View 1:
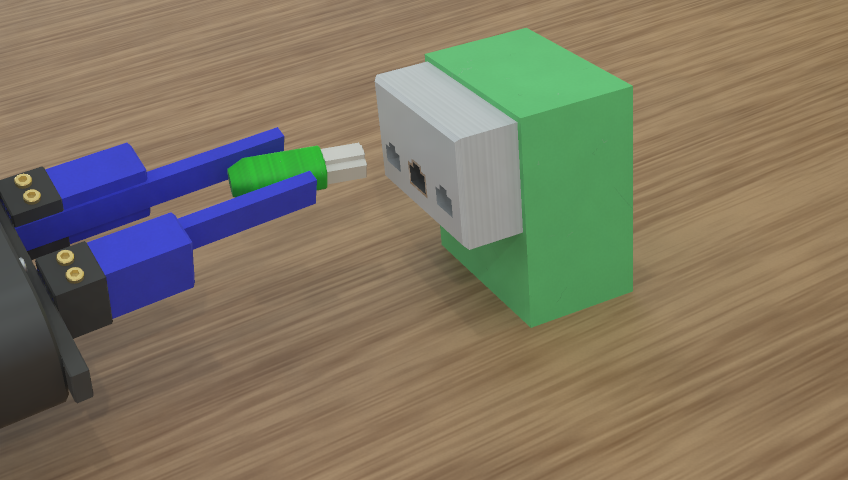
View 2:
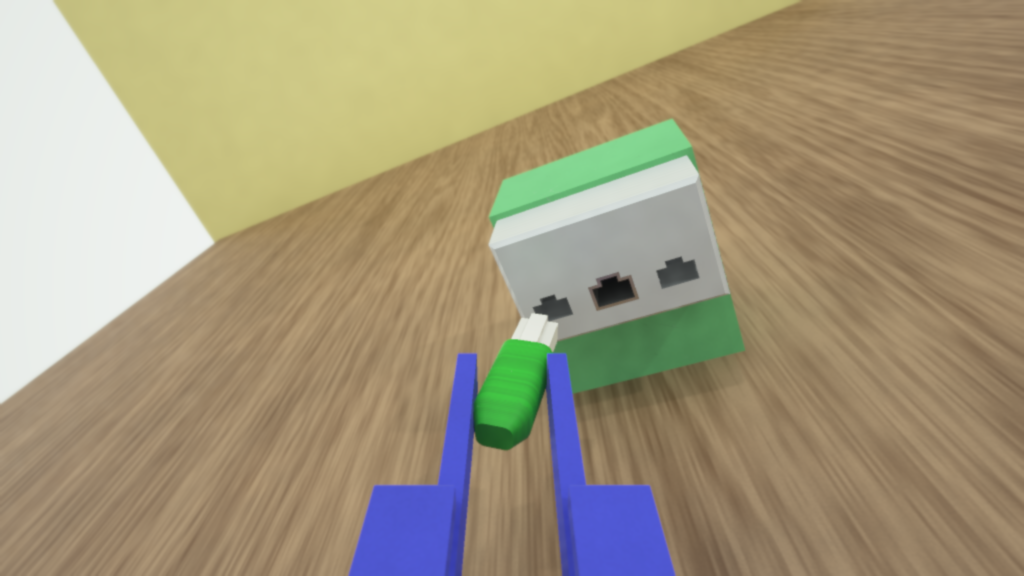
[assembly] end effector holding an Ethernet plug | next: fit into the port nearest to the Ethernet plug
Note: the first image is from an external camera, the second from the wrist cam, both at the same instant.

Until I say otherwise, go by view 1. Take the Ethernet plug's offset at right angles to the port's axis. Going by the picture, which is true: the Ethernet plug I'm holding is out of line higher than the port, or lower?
higher
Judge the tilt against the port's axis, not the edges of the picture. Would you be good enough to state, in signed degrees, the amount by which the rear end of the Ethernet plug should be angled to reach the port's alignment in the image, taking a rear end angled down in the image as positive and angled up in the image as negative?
+6°
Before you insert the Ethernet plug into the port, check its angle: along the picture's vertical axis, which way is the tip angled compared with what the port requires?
Down
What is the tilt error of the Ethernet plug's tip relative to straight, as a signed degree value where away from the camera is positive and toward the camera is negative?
-8°
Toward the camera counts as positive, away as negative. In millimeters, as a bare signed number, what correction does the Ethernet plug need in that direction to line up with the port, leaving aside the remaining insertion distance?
3.0
